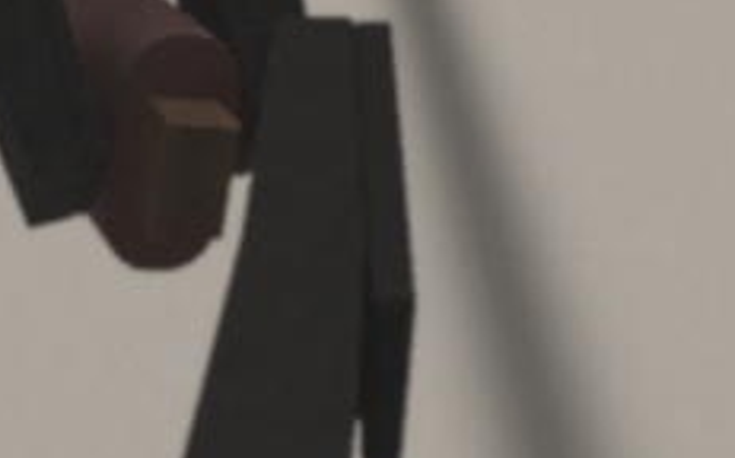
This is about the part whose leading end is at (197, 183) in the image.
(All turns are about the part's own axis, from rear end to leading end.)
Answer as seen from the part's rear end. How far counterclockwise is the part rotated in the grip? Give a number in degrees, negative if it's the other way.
16

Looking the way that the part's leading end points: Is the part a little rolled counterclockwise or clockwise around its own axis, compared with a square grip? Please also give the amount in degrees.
Counterclockwise, 16°

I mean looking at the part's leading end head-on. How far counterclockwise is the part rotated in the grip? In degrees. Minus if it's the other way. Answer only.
-16

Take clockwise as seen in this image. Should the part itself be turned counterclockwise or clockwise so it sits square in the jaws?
Counterclockwise
